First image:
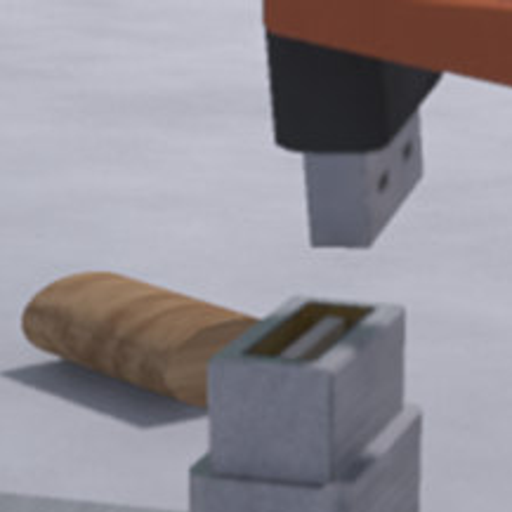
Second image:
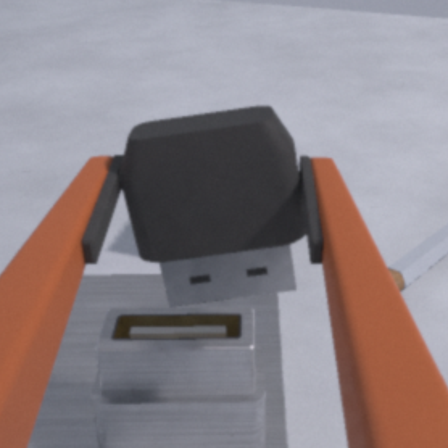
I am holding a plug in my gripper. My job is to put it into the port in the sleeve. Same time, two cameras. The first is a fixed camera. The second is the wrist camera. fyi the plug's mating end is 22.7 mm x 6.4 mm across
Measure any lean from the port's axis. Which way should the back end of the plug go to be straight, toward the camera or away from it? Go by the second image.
Toward the camera, by 4°.
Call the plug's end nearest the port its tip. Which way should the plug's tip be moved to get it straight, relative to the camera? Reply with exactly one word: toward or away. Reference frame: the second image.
away
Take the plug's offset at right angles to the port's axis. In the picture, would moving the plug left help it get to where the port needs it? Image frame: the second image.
Yes
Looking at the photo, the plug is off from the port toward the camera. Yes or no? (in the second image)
Yes
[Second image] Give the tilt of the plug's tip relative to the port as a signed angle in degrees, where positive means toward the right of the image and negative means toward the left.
+8°
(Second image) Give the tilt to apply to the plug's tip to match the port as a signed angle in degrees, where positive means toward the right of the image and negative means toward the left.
-8°
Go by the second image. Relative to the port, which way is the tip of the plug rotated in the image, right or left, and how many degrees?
Right, 8 degrees
